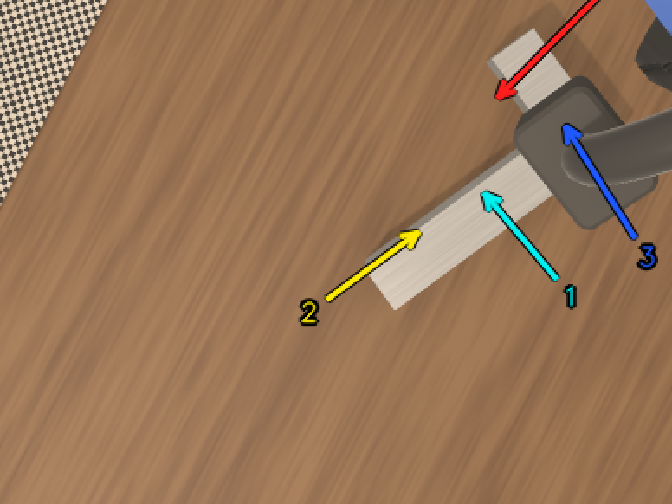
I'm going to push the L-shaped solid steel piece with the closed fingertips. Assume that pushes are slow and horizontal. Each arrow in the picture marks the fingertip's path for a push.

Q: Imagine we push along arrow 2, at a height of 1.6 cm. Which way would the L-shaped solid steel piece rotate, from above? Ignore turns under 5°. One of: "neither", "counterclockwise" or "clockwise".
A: neither

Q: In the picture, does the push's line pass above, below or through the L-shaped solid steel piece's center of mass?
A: Through it

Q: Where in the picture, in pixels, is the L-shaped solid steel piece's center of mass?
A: (500, 173)

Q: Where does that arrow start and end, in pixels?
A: From (328, 298) to (417, 233)
